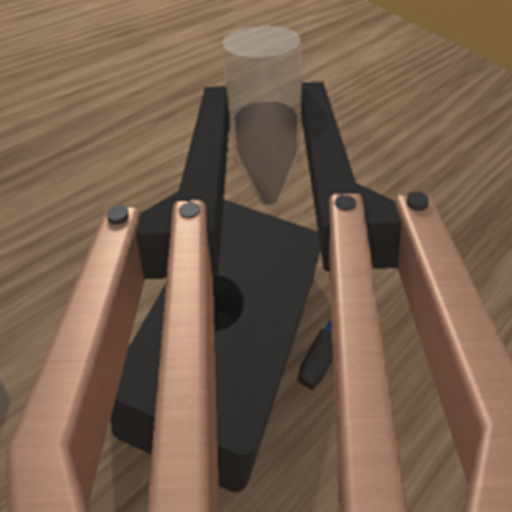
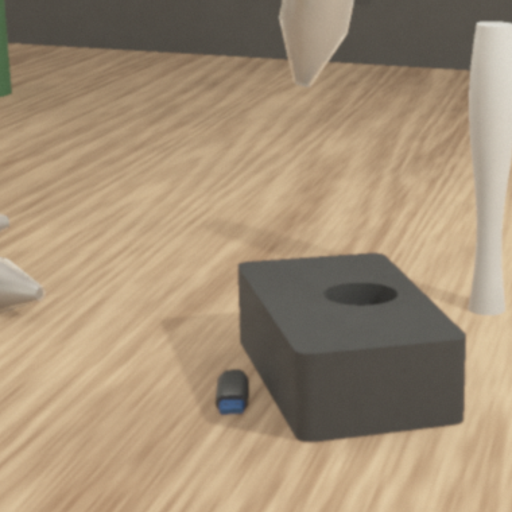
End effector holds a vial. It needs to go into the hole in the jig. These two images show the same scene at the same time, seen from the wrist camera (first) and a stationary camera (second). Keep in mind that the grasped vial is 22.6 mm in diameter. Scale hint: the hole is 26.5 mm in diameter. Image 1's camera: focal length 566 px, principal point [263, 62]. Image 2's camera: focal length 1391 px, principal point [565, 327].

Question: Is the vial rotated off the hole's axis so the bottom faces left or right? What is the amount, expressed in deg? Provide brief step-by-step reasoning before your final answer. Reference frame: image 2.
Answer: Bottom at [302, 84]
20 mm back along its center line: [313, 26]
If it were straight, that would be at [301, 24]
The difference has a component of 12.0 px right
At about 3.04 px/mm, that's 12.0 / 3.04 = 3.9 mm
Its top leans asin(3.9 / 20) = 11° that way, so its bottom points left
Answer: left, 11 degrees
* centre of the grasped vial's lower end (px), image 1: [270, 201]
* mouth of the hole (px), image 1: [212, 301]
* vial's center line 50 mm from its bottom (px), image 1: [262, 67]
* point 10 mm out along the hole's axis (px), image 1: [214, 286]
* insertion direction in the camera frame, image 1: [-0.10, 0.83, 0.54]
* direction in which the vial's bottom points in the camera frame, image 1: [0.05, 0.90, 0.43]
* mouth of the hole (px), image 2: [360, 293]
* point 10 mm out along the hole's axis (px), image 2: [360, 267]
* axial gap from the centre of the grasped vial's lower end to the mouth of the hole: 74.4 mm
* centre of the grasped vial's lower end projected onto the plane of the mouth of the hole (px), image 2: [305, 293]
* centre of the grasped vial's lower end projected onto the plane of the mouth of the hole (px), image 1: [249, 330]
